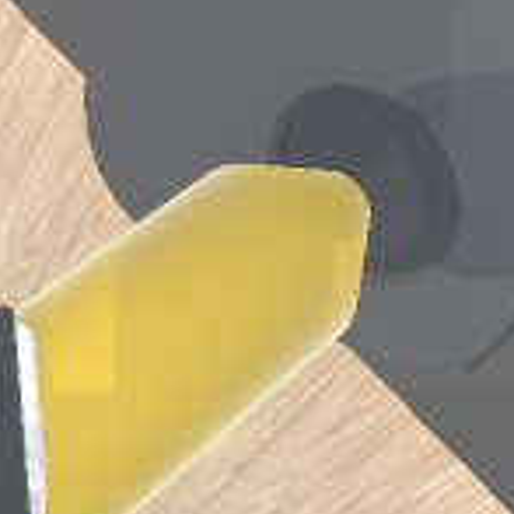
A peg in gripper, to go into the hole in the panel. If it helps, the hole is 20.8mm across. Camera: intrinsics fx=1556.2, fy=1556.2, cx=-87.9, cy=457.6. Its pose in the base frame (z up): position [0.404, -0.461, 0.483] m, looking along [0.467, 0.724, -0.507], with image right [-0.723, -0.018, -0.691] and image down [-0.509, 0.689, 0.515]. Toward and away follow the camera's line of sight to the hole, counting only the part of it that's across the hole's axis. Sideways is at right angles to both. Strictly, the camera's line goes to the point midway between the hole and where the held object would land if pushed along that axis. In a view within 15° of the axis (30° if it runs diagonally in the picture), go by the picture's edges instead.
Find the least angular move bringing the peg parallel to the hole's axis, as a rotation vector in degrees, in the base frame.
[0, 0, 0]
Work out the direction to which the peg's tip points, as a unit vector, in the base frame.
[0.00, 0.00, -1.00]
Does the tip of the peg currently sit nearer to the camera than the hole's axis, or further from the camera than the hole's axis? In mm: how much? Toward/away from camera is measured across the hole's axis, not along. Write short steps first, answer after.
Tip at [335, 206], hole at [358, 188]
Gap along the axis ≈ 4.2 mm
Pushed straight in, it lands at [358, 188]
Its miss has a component of 0.1 px nearer to the camera
Scale that way ≈ 7.72 px/mm
Offset = 0.1 / 7.72 = 0.0 mm
Final answer: 0.0 mm
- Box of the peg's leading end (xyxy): [303, 171, 369, 240]
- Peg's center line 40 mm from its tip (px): [84, 402]
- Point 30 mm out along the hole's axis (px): [182, 326]
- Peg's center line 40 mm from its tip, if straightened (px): [85, 402]
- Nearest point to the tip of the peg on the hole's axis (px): [335, 206]
